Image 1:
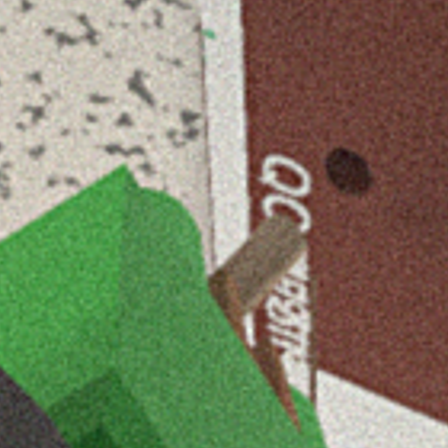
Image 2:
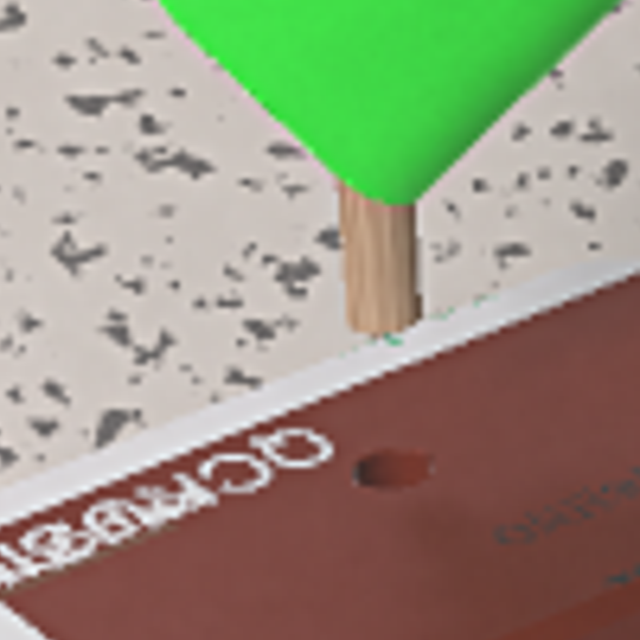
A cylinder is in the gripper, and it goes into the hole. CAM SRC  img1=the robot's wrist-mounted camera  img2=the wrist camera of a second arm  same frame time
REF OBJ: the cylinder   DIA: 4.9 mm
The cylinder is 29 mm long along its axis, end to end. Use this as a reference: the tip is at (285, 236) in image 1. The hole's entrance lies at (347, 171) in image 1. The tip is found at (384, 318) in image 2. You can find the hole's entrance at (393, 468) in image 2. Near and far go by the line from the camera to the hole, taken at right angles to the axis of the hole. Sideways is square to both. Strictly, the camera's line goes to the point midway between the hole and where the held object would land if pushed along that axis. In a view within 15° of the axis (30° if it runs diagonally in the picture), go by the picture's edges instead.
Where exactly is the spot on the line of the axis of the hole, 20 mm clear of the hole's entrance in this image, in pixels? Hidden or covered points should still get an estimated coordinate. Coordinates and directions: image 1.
(235, 290)

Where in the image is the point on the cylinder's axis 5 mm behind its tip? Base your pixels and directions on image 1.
(256, 267)

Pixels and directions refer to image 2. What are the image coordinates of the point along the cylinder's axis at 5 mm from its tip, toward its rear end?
(379, 248)

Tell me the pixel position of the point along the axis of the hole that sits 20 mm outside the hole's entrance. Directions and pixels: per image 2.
(377, 197)

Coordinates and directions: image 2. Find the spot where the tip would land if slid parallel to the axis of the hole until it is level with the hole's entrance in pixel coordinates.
(393, 468)

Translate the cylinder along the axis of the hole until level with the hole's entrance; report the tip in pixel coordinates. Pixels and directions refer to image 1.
(346, 171)

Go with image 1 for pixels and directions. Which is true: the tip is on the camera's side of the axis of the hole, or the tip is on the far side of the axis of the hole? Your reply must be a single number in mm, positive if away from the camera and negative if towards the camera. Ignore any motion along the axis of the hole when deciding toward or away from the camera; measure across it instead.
0.0

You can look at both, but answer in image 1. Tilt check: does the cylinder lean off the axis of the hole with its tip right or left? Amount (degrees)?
right, 1°

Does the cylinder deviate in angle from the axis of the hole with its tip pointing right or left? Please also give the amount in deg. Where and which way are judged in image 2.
0°
